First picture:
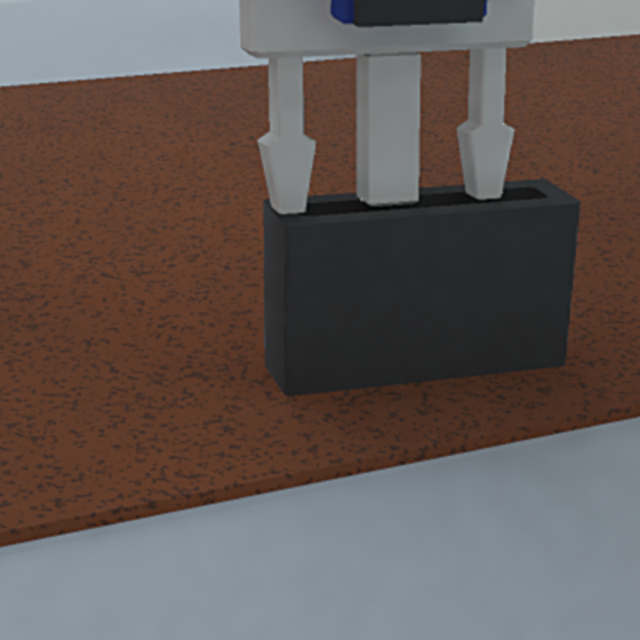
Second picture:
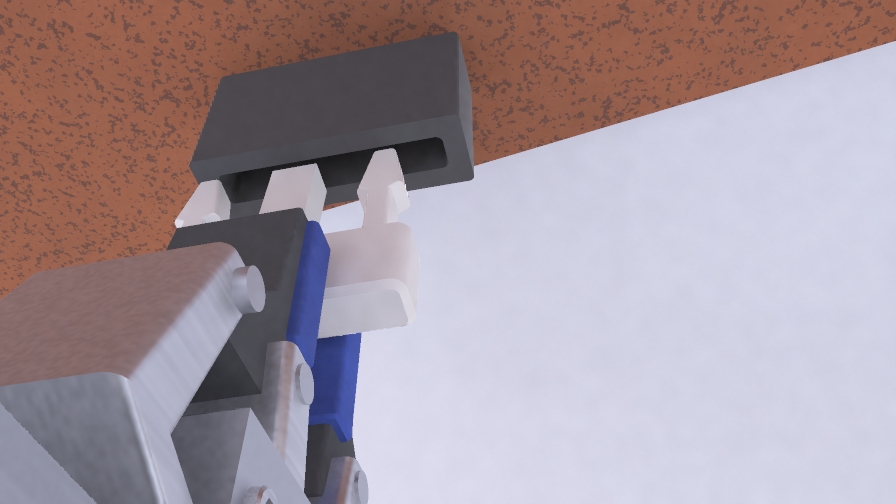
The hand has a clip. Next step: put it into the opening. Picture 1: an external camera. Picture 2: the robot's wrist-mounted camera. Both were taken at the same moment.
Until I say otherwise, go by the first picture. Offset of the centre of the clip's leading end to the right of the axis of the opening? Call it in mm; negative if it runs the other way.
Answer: -5
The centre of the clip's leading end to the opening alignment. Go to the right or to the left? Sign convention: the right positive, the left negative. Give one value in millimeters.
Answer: 5
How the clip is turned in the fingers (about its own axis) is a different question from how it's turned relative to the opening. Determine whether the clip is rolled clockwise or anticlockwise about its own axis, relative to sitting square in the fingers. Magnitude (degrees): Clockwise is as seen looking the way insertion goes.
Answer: 0 deg
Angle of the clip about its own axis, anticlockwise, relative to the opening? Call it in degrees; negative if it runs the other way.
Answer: 0
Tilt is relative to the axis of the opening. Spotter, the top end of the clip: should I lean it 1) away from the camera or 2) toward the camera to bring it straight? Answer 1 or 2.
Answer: 2
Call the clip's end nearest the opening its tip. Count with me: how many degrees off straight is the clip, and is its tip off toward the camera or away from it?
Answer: 4 degrees, toward the camera.
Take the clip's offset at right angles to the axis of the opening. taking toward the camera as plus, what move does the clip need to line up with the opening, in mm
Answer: -2 mm
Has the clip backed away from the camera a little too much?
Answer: No
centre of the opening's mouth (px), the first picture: (422, 201)
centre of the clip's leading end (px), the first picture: (387, 201)
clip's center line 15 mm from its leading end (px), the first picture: (388, 97)
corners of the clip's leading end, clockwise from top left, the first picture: (270, 205), (487, 189), (502, 197), (280, 213)
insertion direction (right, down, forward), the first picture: [-0.01, 0.89, 0.45]
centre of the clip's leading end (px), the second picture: (300, 179)
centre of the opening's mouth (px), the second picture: (332, 171)
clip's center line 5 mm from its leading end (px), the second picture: (295, 196)
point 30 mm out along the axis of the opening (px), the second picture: (310, 303)
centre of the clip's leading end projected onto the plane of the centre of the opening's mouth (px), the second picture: (300, 178)
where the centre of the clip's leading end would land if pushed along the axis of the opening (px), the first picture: (387, 204)
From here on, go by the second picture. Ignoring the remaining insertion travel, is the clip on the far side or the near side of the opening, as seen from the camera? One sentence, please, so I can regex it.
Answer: It is on the far side.
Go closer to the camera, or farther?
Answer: Closer.
